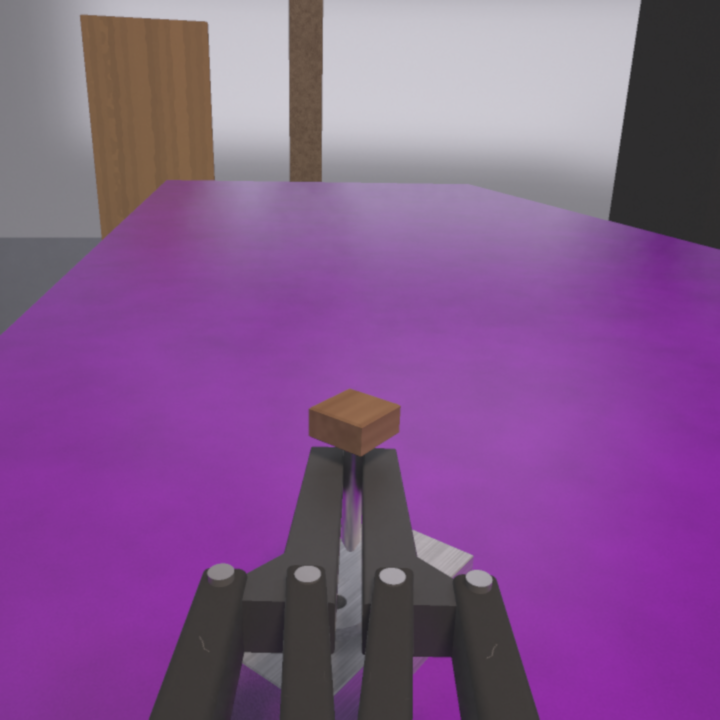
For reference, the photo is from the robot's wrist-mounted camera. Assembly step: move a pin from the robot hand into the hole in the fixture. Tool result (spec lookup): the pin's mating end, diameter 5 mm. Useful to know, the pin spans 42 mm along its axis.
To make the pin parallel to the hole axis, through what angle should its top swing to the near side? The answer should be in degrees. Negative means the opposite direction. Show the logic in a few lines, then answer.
Tip at (350, 549)
30 mm back along its center line: (353, 447)
If it were straight, that would be at (353, 446)
The difference has a component of 1.4 px to the near side
At about 1.83 px/mm, that's 1.4 / 1.83 = 0.8 mm
Its top leans asin(0.8 / 30) = 2° that way, so its tip points to the far side
Final answer: -2
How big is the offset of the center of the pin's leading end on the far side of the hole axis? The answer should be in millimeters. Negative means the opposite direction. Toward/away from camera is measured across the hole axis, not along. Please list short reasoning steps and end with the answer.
Tip at (350, 549), hole at (335, 601)
Gap along the axis ≈ 9.2 mm
Pushed straight in, it lands at (349, 578)
Its miss has a component of 23.3 px to the far side
Scale that way ≈ 2.5 px/mm
Offset = 23.3 / 2.5 = 9.3 mm
Final answer: 9.3
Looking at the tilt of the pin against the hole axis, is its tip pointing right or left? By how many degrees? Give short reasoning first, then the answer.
Tip at (350, 549)
30 mm back along its center line: (353, 447)
If it were straight, that would be at (353, 446)
The difference has a component of 0.6 px right
At about 4.04 px/mm, that's 0.6 / 4.04 = 0.1 mm
Its top leans asin(0.1 / 30) = 0° that way
Final answer: 0°
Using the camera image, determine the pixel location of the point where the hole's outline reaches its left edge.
(324, 601)
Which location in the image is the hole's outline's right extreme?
(346, 601)
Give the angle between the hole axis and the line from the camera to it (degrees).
51°
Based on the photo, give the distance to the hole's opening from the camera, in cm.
18.2 cm
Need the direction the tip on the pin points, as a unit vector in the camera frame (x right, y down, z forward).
[-0.03, 0.93, 0.35]
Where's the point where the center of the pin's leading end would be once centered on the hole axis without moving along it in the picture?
(336, 571)
